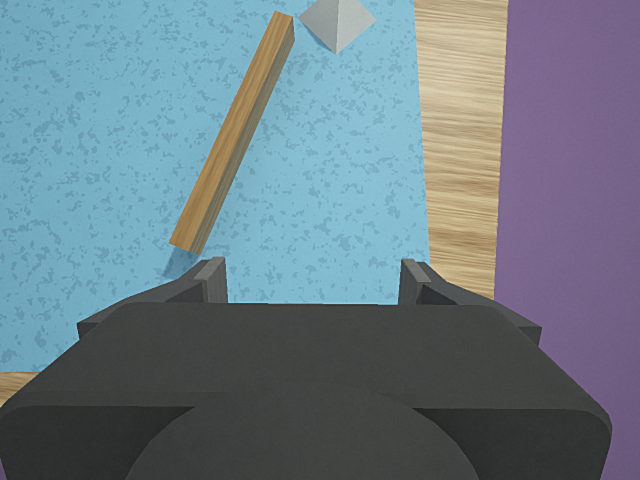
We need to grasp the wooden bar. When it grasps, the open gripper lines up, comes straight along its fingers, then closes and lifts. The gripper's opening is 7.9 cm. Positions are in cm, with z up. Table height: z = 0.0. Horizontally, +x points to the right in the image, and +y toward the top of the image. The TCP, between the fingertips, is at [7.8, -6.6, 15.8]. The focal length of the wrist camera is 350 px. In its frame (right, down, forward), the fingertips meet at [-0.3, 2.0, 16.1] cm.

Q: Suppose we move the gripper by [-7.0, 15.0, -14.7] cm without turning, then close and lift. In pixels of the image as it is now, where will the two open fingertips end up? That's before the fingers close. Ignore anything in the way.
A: [198, 128] and [283, 129]

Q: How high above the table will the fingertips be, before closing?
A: 1.1 cm

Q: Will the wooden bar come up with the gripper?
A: Yes.

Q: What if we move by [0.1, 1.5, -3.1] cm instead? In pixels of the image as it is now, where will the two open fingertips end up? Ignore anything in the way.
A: [244, 258] and [387, 259]

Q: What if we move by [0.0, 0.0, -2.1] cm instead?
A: [237, 284] and [389, 286]

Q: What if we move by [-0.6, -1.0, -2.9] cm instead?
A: [228, 304] and [375, 305]
